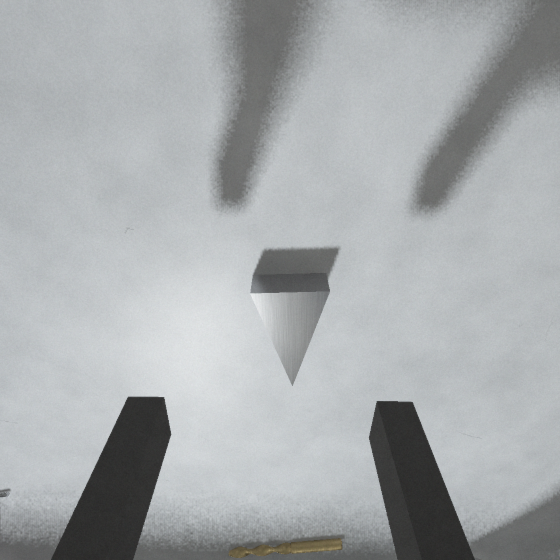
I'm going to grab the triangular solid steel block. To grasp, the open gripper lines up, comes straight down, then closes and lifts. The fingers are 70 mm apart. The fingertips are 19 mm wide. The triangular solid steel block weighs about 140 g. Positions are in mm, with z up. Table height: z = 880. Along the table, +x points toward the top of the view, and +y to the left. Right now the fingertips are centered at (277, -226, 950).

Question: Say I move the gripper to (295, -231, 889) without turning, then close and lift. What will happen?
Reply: It's held firmly, and lifts cleanly.

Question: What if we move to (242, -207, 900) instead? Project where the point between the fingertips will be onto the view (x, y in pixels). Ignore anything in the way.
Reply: (236, 381)

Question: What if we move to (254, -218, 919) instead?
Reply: (255, 393)

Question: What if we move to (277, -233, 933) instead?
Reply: (288, 377)
